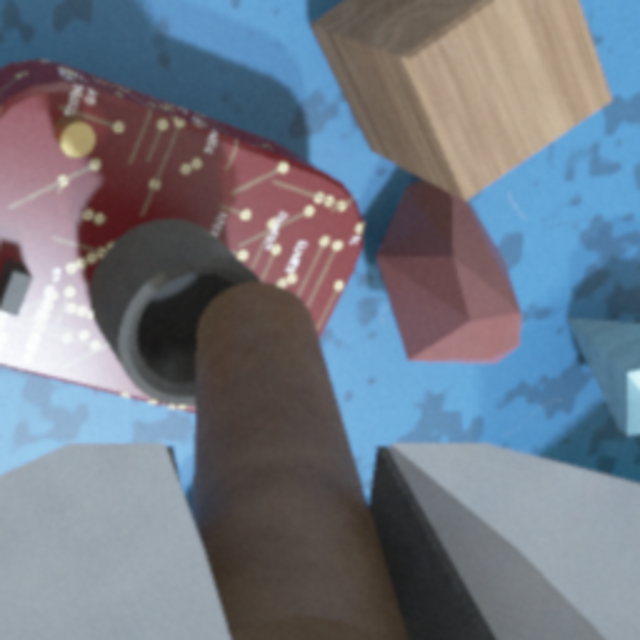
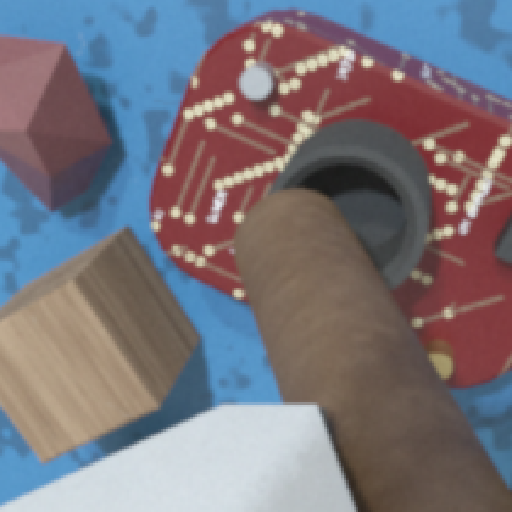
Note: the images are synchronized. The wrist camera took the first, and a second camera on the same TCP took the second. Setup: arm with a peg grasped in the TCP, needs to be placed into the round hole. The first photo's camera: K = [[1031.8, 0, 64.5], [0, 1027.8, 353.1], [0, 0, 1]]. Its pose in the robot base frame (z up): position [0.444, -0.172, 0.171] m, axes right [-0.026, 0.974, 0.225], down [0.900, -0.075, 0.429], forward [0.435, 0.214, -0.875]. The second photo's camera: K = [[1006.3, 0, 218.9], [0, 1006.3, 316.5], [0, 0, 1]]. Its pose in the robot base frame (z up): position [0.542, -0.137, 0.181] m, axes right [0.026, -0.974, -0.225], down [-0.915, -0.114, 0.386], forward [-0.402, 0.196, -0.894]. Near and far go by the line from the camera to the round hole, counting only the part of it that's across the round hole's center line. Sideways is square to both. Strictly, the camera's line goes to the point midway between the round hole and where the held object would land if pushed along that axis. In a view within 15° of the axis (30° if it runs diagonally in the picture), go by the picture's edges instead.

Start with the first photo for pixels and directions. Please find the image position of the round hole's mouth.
(197, 334)
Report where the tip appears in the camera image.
(256, 337)
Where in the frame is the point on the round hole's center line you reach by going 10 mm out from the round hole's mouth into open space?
(225, 367)
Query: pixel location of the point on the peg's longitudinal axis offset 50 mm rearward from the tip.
(282, 540)
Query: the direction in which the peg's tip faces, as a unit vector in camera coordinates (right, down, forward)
[0.13, -0.35, 0.93]
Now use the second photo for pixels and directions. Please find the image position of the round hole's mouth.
(343, 226)
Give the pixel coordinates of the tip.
(291, 243)
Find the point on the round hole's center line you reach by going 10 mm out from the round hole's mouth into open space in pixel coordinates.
(333, 251)
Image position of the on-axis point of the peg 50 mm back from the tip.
(404, 487)
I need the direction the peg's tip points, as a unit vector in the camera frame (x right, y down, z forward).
[-0.13, -0.48, 0.87]
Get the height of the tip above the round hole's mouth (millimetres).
5.0 mm
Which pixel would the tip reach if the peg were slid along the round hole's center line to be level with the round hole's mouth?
(297, 231)
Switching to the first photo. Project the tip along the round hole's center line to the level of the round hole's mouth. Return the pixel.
(241, 322)
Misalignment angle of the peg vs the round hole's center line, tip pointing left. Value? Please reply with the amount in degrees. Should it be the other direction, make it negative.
-12
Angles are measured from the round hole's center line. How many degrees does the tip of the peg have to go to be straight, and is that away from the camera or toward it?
17°, toward the camera
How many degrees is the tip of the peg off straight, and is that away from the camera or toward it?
17°, away from the camera
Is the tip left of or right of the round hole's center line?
Right
